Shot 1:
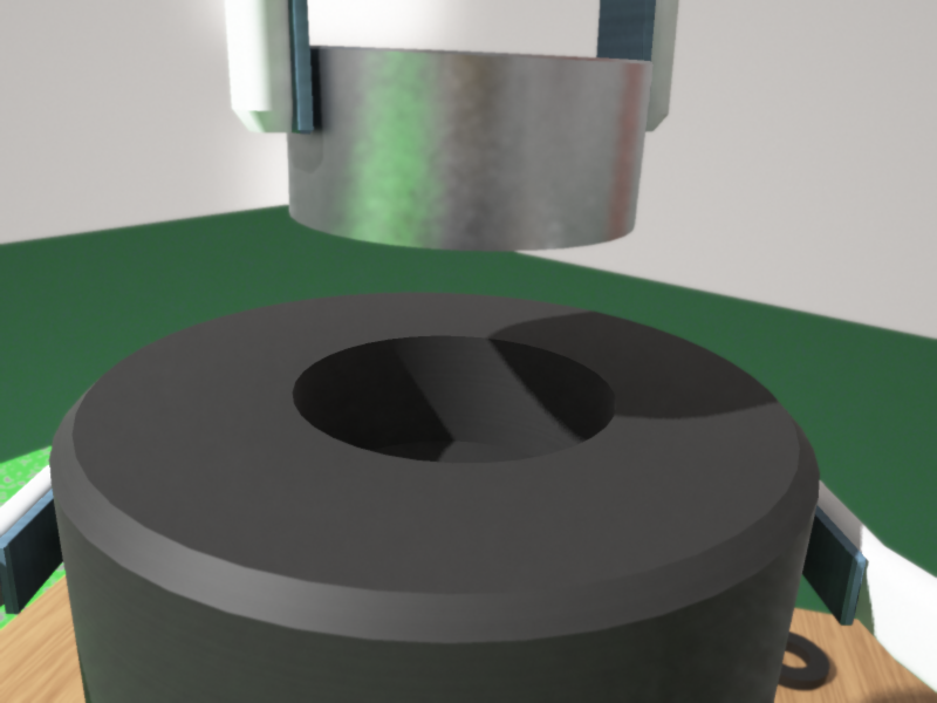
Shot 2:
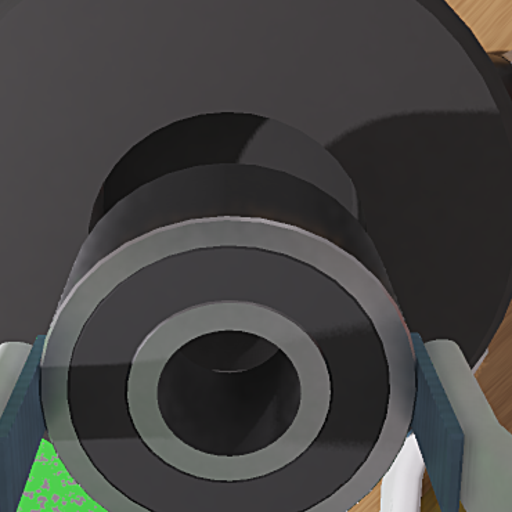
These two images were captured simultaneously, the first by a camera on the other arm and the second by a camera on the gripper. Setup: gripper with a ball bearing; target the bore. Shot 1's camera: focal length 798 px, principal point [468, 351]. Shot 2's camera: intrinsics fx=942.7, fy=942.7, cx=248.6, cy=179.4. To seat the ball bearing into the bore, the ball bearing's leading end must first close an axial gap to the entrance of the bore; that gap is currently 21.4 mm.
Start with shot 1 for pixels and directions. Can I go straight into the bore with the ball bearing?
Yes. It's lined up and straight, so guide it straight in.
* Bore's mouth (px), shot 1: [455, 387]
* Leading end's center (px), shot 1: [462, 212]
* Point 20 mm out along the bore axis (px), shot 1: [461, 225]
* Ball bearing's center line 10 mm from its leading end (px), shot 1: [466, 121]
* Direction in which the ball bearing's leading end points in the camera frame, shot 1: [-0.04, 0.94, 0.34]
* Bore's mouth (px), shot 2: [228, 247]
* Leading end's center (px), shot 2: [228, 318]
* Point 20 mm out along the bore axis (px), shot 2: [228, 312]
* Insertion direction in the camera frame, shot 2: [-0.02, -0.32, 0.95]
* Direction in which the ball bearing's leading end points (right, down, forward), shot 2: [-0.02, -0.32, 0.95]
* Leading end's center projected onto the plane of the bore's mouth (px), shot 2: [228, 247]
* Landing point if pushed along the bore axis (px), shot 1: [456, 387]
